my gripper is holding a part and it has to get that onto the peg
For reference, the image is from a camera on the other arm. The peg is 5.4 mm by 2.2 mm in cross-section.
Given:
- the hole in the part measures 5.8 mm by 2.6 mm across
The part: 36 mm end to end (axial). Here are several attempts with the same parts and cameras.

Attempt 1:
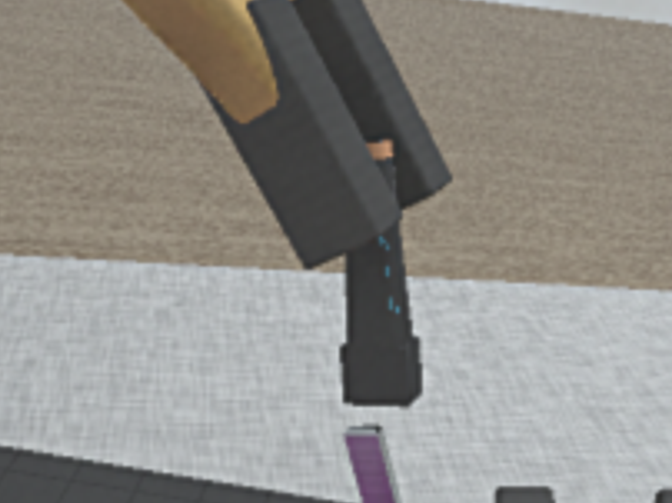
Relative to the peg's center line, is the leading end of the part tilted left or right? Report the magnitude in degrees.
10 degrees left

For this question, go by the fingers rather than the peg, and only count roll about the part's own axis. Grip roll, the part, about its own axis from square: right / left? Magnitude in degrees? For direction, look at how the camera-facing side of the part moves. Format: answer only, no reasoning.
10 degrees right

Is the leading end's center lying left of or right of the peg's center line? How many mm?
4 mm right

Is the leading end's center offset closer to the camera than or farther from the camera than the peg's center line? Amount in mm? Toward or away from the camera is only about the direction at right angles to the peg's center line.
2 mm farther

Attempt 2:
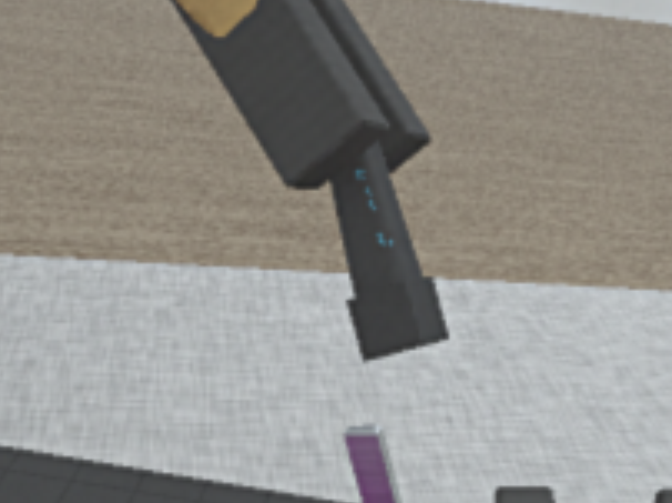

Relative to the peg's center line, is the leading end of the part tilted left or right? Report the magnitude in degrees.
1 degree right

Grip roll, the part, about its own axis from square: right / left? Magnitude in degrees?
12 degrees left

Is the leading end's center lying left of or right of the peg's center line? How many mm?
9 mm right

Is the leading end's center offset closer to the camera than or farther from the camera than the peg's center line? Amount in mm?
7 mm closer

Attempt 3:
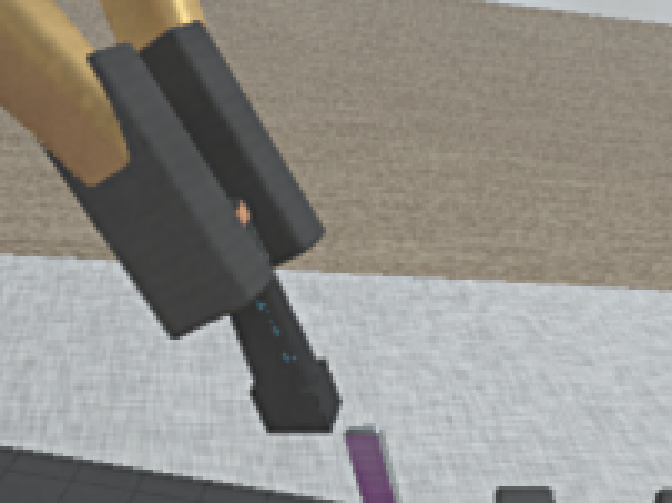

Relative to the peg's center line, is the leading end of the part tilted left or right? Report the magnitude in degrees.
5 degrees right

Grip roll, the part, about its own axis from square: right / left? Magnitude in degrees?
3 degrees right

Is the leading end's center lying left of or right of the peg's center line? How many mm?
7 mm left

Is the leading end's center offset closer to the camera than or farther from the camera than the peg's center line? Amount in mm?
4 mm farther

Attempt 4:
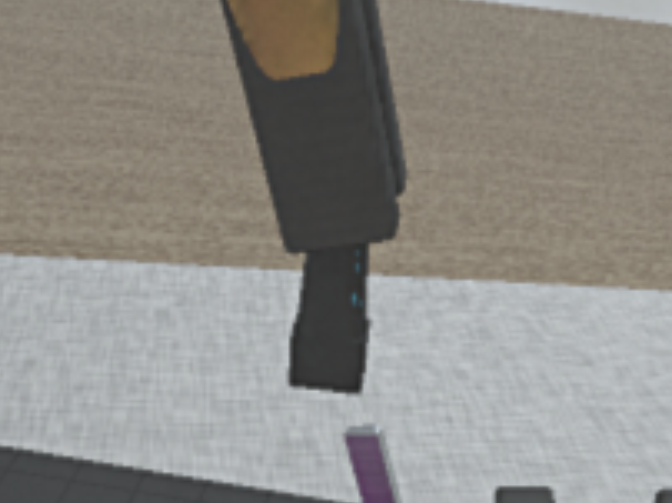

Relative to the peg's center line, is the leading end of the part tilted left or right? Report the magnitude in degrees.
17 degrees left

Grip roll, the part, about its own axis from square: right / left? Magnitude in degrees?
0 degrees

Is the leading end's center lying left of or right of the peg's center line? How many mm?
3 mm left

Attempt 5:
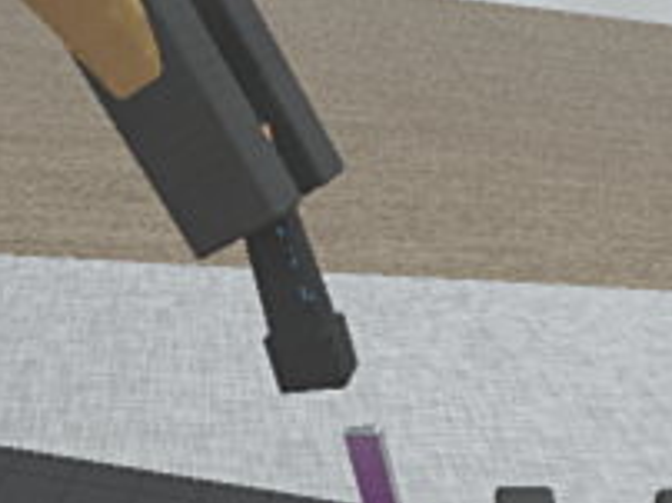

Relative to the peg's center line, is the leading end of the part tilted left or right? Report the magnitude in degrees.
2 degrees right

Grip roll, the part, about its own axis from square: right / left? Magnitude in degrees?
4 degrees right

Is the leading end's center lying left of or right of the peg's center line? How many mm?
4 mm left

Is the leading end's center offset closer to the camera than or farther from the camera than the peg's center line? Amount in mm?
2 mm farther

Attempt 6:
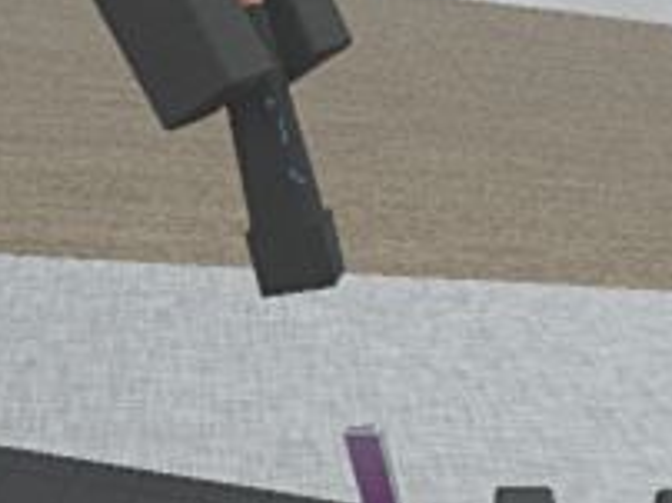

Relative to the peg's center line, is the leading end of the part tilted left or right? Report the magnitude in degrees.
1 degree left

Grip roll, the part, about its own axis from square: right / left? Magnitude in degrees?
26 degrees right

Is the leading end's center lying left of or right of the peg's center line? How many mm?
2 mm left

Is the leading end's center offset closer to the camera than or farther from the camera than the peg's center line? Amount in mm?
3 mm closer

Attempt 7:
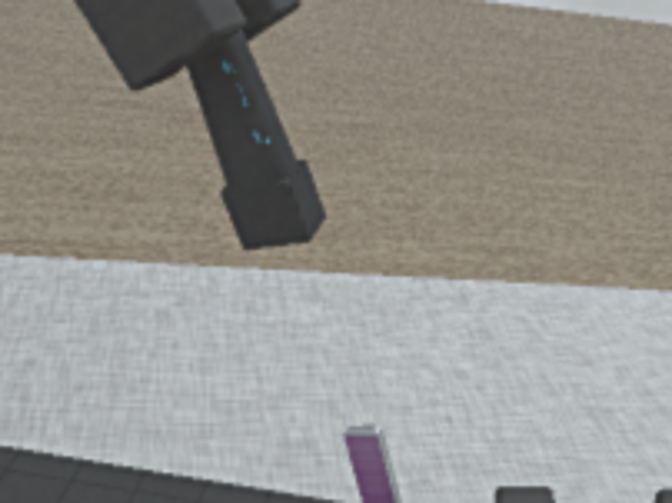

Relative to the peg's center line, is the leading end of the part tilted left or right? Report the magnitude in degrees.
5 degrees right

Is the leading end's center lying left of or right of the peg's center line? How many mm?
3 mm left

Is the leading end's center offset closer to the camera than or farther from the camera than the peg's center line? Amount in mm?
2 mm farther

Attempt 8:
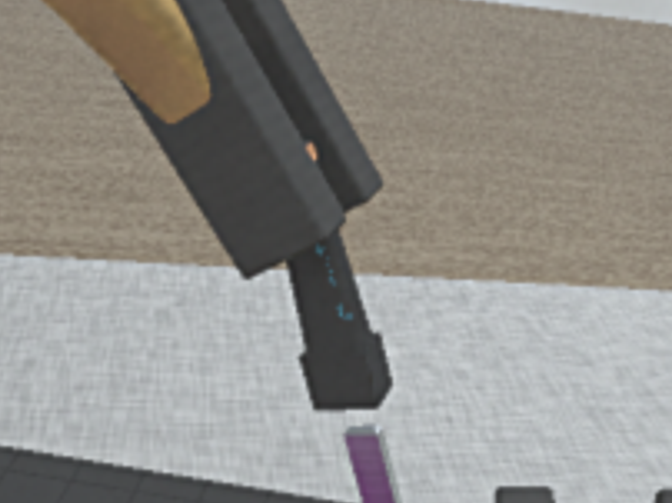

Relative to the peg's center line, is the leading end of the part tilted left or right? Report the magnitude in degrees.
0 degrees

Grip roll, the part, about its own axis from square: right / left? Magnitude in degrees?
0 degrees

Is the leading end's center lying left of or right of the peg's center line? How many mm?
0 mm

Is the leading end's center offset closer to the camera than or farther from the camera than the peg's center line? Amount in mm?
0 mm
